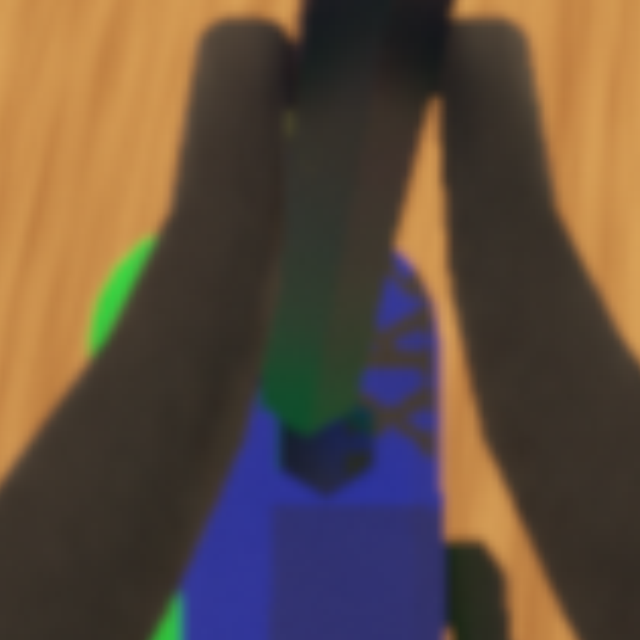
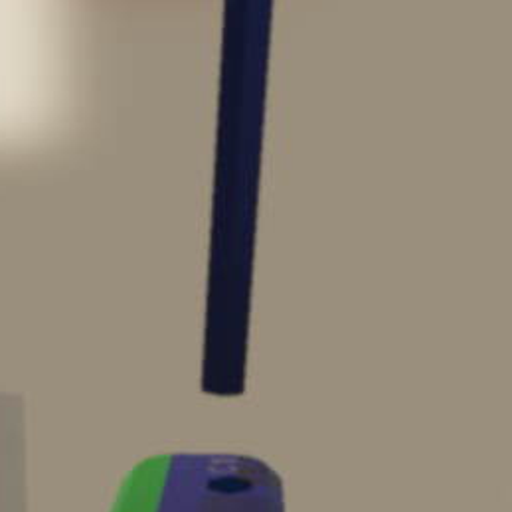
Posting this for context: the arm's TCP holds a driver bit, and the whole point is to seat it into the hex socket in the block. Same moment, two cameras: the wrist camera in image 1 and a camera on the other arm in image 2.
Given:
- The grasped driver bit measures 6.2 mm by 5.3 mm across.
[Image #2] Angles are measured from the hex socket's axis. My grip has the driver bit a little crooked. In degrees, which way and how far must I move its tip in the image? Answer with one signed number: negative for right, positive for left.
-4°
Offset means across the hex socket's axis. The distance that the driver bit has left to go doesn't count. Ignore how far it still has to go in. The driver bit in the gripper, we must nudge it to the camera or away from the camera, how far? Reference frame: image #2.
To the camera, 0.8 mm.
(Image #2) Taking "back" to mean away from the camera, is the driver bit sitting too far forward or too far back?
too far back
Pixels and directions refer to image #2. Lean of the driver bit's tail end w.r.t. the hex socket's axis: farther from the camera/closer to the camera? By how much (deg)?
Farther, 1 degree
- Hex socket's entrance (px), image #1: (326, 440)
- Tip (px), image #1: (307, 379)
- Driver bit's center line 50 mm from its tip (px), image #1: (363, 65)
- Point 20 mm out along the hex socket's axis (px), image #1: (321, 359)
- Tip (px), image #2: (222, 391)
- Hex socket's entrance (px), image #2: (229, 484)
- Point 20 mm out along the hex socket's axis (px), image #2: (230, 327)
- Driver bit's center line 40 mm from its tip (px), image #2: (246, 38)
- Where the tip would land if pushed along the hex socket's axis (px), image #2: (222, 482)
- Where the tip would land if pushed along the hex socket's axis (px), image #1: (311, 426)
